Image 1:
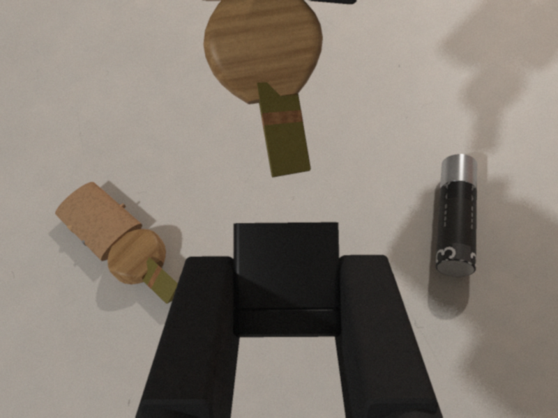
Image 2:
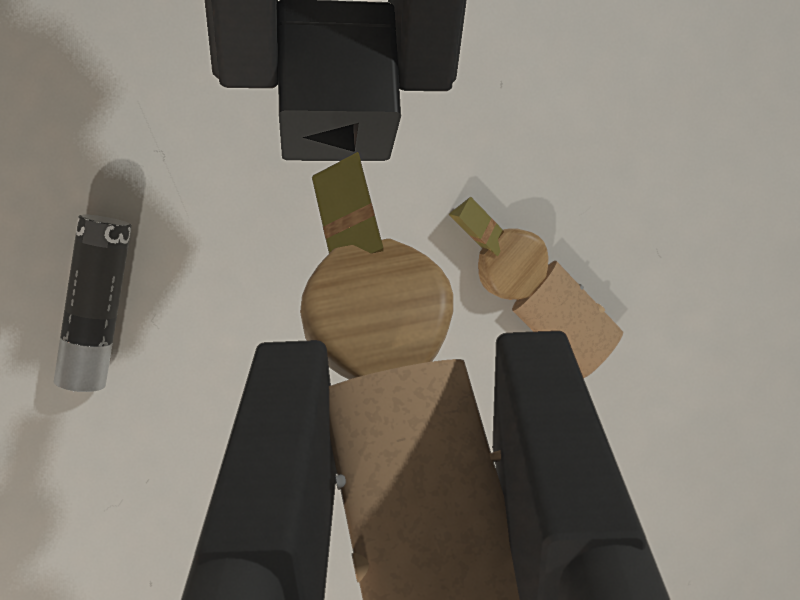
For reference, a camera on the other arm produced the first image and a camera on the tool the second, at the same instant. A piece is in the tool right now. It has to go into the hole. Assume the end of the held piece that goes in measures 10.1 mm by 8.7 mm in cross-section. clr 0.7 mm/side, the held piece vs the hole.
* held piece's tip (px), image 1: (285, 175)
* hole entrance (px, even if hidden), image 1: (285, 226)
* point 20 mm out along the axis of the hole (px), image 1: (285, 143)
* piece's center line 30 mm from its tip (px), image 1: (262, 38)
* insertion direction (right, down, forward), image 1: [0.01, 0.99, -0.12]
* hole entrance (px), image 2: (338, 137)
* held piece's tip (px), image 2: (342, 170)
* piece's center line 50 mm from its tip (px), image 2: (407, 433)
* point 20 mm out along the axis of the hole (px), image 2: (342, 233)
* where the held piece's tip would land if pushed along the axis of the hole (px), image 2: (340, 117)
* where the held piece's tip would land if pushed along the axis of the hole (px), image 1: (285, 223)
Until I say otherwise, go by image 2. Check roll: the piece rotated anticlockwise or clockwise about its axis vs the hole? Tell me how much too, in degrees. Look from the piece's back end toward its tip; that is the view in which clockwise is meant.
anticlockwise, 3°
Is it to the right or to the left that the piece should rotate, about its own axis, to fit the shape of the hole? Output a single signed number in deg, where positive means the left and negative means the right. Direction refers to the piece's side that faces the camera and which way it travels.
-3
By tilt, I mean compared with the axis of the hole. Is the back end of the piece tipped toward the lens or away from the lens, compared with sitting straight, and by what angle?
Toward the lens, 10°
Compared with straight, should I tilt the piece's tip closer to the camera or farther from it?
Closer to the camera.
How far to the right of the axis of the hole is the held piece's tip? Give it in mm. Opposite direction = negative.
+1
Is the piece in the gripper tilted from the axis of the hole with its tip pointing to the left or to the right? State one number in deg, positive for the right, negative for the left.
-10
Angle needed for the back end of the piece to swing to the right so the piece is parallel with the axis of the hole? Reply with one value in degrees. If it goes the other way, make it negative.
-10
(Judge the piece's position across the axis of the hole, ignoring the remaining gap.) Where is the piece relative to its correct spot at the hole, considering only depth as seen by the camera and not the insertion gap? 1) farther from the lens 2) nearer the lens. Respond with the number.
2
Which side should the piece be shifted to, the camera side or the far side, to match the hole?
The far side, 8 mm.
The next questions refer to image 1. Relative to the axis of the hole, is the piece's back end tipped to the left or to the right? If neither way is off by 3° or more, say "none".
left
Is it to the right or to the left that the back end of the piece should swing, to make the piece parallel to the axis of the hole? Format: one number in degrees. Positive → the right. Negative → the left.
+9
